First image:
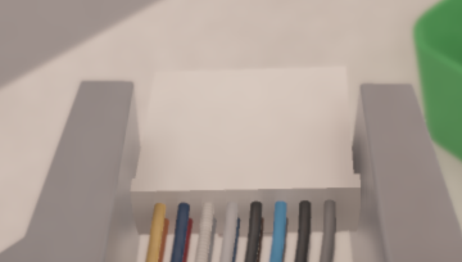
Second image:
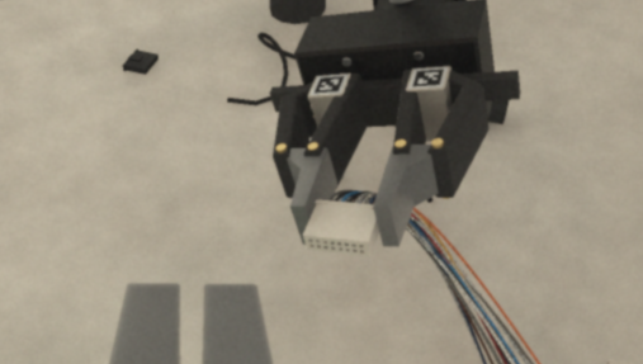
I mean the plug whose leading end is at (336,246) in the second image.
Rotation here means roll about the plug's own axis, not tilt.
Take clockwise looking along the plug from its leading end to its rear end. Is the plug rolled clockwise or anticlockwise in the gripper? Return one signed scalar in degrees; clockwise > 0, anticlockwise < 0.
5

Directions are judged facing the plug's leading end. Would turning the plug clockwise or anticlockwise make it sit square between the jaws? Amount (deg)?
5 degrees anticlockwise

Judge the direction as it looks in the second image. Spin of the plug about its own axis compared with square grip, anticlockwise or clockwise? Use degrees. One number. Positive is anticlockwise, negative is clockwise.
-5
